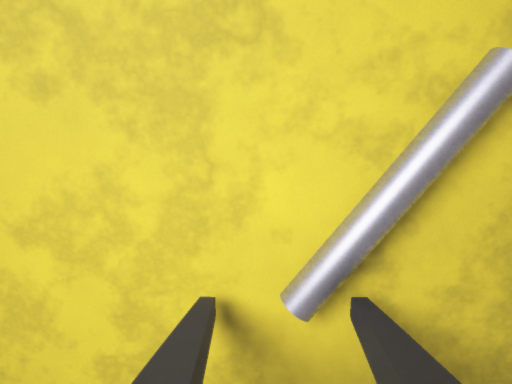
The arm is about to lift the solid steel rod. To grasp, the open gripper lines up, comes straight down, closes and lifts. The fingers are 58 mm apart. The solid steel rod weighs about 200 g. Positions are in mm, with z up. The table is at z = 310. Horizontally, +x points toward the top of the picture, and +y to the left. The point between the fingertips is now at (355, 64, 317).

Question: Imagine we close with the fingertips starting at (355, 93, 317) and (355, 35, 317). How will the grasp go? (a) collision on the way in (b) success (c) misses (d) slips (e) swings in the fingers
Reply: d
